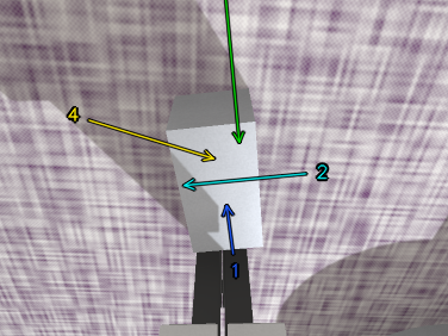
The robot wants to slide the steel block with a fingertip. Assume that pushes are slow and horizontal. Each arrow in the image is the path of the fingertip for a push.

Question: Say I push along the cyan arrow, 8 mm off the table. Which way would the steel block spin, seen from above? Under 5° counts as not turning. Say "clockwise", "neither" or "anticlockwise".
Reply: clockwise
